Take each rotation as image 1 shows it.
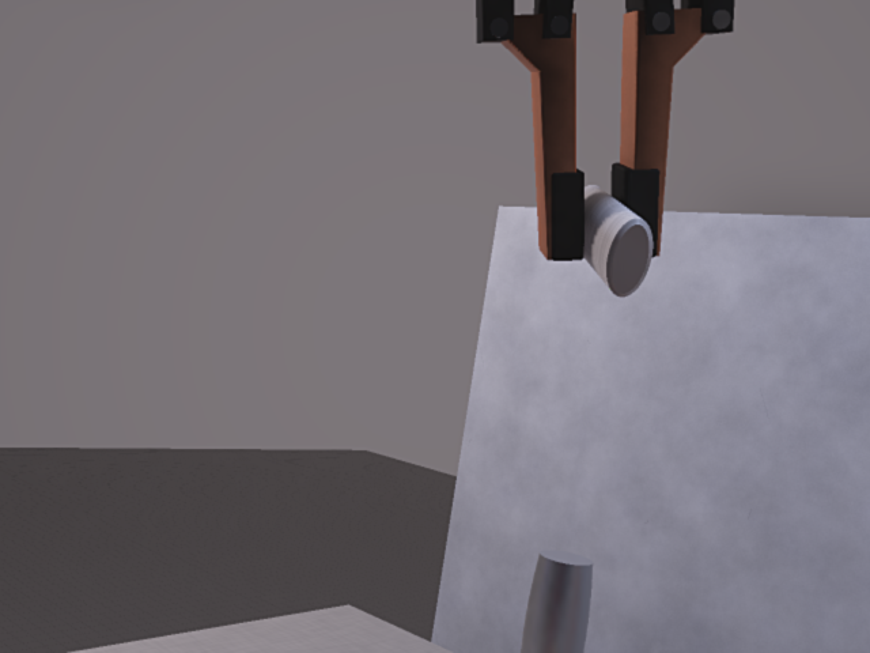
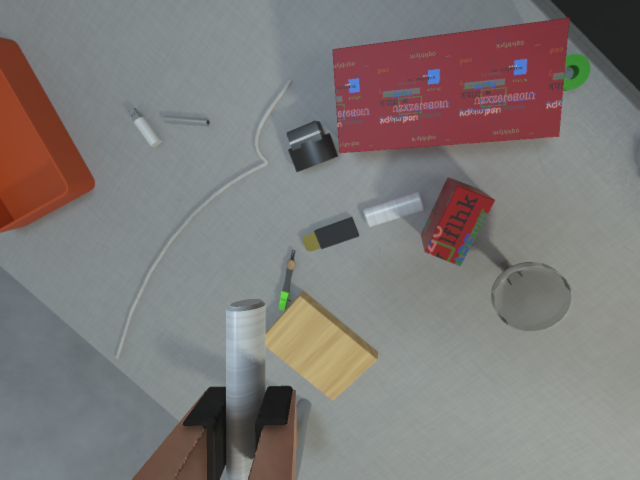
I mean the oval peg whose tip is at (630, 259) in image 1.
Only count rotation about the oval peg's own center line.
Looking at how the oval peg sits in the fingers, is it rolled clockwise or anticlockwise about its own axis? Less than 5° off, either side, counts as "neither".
Clockwise

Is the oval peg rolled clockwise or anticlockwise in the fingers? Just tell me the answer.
Clockwise
